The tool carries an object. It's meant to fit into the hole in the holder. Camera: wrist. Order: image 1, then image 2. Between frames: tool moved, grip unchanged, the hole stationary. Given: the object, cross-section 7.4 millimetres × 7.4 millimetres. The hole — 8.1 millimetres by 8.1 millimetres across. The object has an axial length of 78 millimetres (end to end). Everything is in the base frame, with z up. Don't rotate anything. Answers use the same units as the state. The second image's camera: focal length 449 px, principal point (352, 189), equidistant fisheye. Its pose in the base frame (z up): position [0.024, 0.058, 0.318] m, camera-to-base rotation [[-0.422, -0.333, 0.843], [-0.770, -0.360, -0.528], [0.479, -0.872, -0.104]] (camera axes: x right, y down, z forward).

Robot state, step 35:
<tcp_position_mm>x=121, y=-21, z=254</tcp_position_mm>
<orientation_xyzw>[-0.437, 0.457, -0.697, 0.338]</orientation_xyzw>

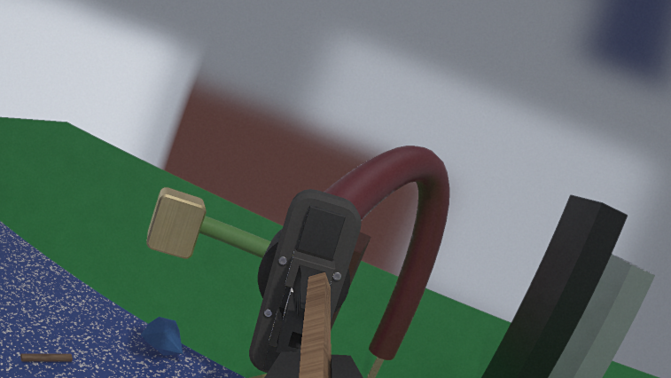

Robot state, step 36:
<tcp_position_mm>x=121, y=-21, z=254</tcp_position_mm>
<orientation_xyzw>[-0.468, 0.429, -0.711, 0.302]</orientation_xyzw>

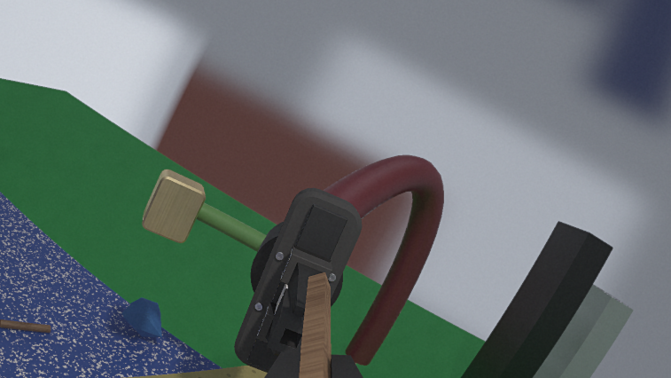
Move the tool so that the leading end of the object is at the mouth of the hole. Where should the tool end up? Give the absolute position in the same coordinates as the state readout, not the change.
x=124, y=-25, z=221
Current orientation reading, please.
[-0.468, 0.429, -0.711, 0.302]
